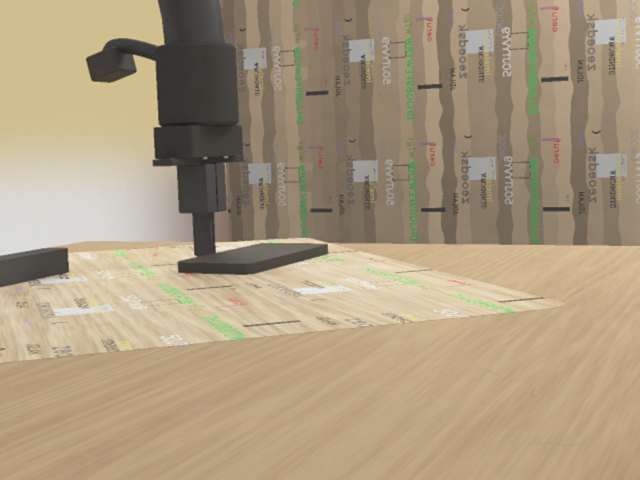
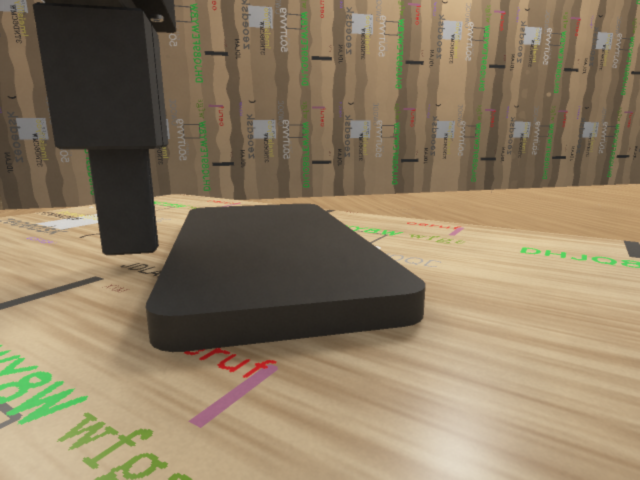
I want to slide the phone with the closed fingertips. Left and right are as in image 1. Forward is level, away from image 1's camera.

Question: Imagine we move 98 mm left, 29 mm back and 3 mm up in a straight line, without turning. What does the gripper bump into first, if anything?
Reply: Nothing
